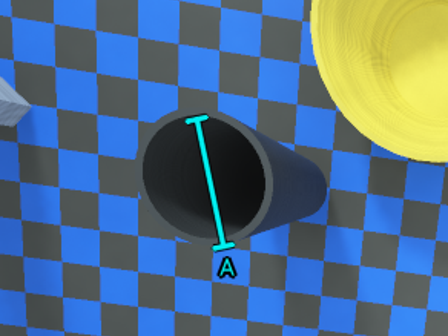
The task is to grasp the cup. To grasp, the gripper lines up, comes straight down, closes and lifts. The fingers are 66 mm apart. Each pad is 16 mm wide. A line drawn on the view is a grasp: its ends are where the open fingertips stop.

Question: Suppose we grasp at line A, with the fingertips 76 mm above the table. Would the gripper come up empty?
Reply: No.
